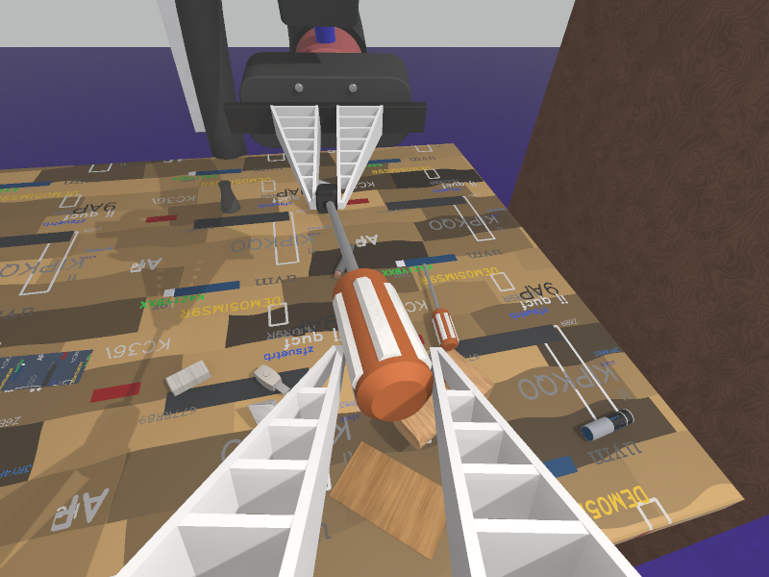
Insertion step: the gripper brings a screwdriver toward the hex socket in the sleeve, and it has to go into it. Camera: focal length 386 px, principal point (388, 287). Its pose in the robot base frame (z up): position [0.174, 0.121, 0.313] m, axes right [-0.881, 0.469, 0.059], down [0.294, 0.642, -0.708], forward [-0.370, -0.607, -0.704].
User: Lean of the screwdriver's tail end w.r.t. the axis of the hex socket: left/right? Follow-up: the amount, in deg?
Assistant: right, 10°

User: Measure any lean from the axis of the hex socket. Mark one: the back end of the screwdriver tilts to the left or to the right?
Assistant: right

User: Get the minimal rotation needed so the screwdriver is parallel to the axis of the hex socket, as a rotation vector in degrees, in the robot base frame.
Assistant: [6, 1, -9]

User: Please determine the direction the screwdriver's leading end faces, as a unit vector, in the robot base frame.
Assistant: [-0.24, -0.95, -0.22]

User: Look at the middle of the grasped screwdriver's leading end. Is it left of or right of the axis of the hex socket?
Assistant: right

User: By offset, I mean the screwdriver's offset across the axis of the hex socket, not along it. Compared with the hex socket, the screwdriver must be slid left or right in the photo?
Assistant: Left

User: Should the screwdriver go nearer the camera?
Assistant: No

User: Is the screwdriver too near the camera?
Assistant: Yes

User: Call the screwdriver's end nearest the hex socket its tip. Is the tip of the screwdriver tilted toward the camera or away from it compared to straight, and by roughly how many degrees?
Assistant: Toward the camera, 3°

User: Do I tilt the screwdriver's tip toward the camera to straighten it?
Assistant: No.

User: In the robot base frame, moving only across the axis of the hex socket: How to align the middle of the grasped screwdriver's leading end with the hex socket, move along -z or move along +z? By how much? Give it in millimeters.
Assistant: -z, 1.0 mm

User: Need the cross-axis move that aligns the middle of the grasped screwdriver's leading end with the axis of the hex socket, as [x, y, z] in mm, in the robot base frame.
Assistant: [2.1, -0.6, -1.0]

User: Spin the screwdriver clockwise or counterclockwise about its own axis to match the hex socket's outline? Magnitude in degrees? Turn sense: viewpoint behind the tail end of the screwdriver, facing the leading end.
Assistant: Hard to tell from this view: probably between 19° clockwise and 11° counterclockwise. I'd look again from closer, or from another side.
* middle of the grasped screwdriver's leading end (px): (329, 204)
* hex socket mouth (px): (326, 204)
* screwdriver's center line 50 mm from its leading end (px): (344, 246)
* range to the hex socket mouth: 21.0 cm
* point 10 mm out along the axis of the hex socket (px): (325, 210)
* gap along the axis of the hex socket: 3.5 mm
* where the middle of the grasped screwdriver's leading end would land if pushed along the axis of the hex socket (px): (330, 202)
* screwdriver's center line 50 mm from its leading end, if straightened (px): (324, 237)
